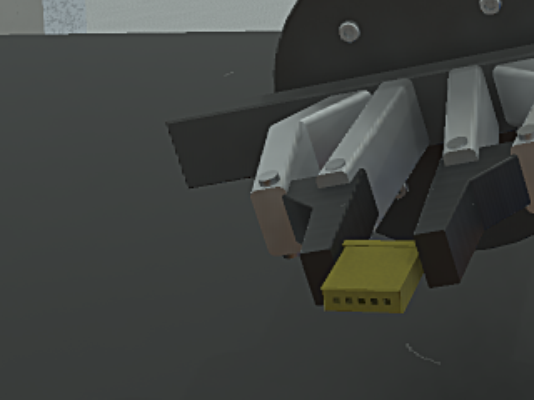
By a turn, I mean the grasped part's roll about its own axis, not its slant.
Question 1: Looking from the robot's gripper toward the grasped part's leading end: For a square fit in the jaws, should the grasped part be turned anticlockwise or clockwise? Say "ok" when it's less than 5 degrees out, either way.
clockwise
